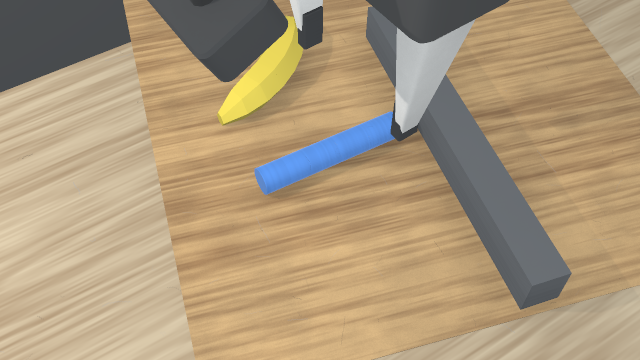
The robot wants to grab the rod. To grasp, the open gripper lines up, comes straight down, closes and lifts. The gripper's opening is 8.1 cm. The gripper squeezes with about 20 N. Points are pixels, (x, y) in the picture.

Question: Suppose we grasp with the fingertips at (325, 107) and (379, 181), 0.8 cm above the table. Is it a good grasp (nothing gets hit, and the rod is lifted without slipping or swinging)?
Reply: Yes.
